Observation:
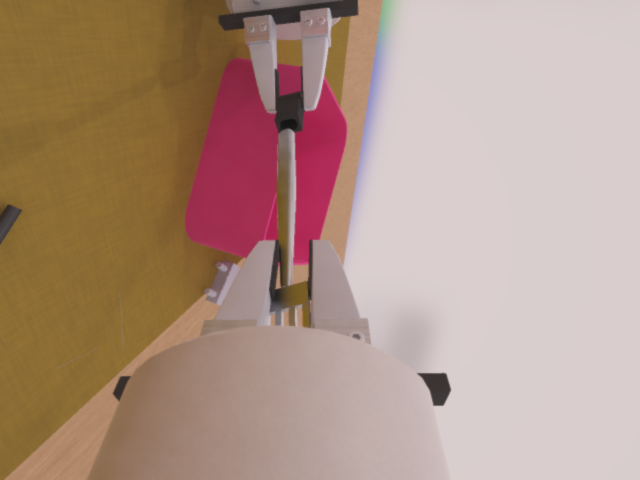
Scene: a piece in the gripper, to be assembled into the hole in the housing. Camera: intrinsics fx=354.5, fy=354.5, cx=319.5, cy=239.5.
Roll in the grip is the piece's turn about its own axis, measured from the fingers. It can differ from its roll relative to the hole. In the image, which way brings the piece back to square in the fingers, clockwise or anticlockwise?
clockwise
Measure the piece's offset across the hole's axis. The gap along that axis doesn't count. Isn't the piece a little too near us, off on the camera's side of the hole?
No
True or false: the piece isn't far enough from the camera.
False
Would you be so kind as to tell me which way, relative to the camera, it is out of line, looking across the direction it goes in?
Away from the camera
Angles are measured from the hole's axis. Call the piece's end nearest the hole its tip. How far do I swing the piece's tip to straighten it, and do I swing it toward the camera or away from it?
5°, away from the camera
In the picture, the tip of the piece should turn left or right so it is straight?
right
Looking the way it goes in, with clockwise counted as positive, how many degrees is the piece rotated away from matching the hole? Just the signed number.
-7
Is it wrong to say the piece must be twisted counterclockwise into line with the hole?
Yes
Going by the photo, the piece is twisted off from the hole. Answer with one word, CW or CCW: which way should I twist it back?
CW
